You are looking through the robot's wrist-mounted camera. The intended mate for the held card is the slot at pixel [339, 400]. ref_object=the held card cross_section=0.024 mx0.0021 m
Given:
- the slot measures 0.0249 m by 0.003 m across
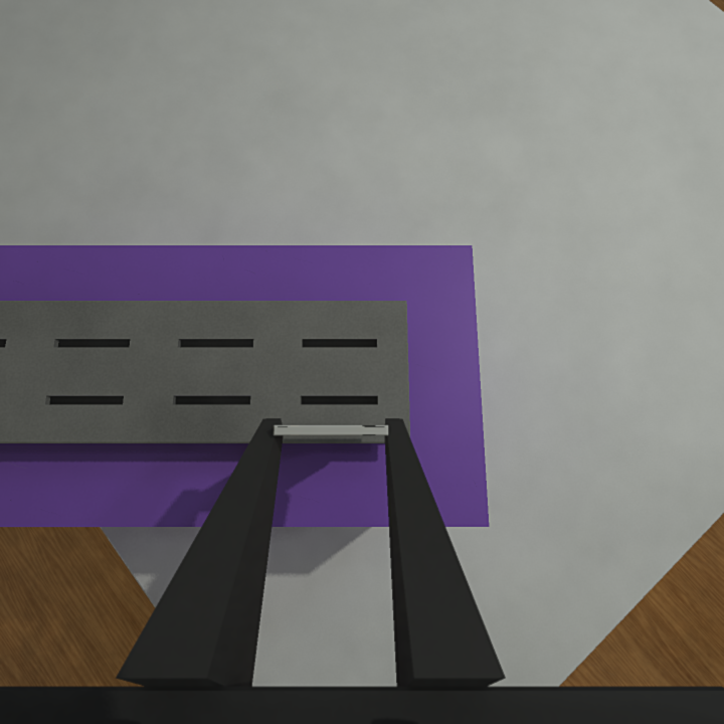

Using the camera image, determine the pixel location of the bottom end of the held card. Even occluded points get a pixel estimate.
(338, 431)
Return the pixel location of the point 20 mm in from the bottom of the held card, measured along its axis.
(334, 431)
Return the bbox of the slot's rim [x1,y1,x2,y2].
[300, 395, 377, 404]
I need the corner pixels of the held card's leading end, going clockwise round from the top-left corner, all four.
(298, 428), (378, 428), (378, 435), (297, 435)
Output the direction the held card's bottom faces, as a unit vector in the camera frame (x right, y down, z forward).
[0.00, 0.17, 0.99]
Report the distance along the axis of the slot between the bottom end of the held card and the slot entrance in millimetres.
Can't tell exactly when looking along the axis: about 0 to 9 mm. A side view would settle it.
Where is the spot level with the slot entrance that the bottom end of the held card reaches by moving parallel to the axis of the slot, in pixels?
(339, 432)
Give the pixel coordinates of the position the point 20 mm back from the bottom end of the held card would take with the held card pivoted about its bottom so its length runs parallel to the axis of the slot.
(334, 431)
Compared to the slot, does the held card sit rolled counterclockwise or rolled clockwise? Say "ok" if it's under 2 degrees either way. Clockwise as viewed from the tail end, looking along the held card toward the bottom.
ok
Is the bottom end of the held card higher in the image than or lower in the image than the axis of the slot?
Lower
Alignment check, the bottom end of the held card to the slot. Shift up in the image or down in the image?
Up
